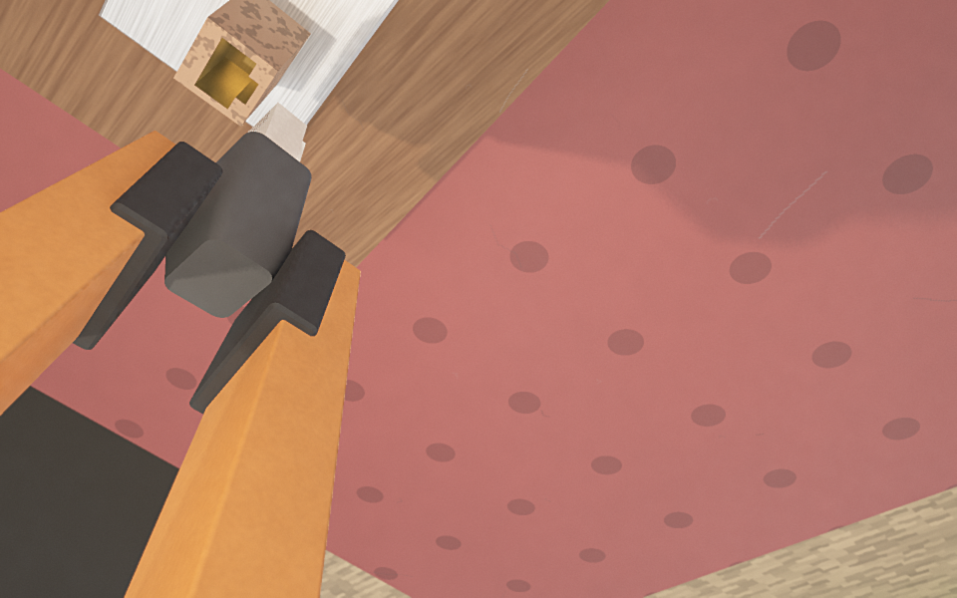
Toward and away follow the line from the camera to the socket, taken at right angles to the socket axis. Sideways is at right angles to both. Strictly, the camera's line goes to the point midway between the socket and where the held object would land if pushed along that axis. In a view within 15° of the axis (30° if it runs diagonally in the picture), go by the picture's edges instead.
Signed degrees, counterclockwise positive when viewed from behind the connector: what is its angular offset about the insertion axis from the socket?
-8

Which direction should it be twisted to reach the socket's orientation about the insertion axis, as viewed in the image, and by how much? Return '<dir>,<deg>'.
counterclockwise,8

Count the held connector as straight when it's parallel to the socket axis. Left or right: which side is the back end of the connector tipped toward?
Right

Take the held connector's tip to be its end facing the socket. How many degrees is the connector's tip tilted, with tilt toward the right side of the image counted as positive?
-9°

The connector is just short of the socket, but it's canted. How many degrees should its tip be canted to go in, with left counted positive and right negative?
-9°

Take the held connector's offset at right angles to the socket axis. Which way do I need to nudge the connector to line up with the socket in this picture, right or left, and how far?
Left, 13 mm
